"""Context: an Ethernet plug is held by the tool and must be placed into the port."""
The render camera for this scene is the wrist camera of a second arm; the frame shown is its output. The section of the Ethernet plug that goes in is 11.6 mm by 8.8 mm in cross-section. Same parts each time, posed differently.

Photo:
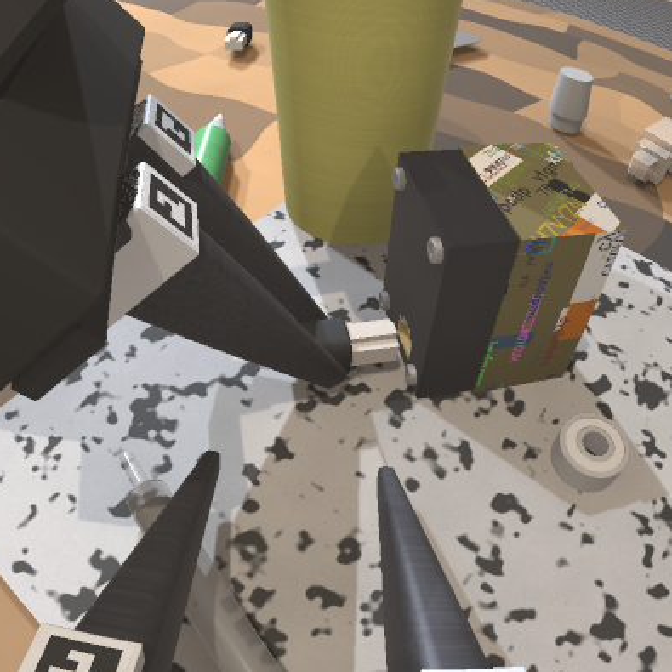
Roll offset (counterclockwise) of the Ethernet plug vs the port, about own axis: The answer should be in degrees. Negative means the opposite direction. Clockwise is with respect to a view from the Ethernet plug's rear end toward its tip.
0.0
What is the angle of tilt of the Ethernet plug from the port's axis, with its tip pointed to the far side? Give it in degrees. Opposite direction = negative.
0.0
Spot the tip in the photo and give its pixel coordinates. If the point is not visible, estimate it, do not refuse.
(393, 339)
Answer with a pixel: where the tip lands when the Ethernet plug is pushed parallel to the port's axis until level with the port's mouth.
(404, 337)

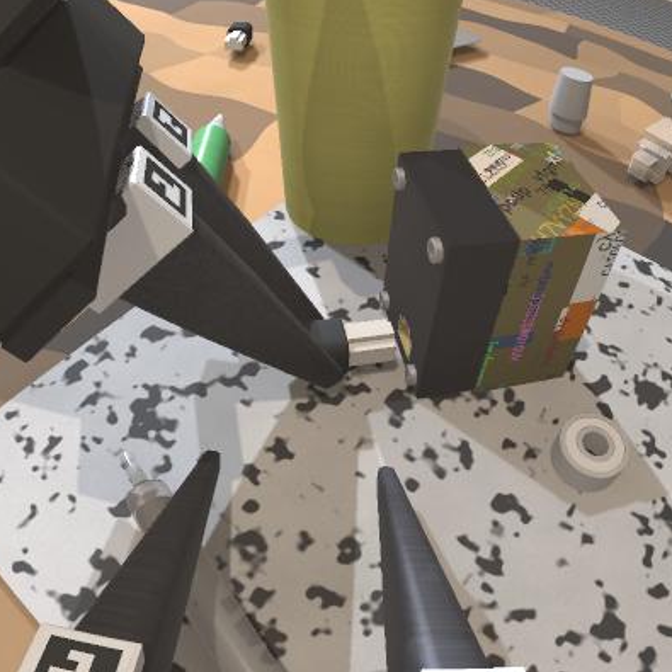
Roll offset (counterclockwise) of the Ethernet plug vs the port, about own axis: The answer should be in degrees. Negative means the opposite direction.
0.0
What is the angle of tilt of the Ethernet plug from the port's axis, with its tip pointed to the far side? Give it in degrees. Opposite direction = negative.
0.1
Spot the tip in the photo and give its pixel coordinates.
(390, 339)
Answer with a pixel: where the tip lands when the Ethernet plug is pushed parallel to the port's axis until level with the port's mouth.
(404, 337)
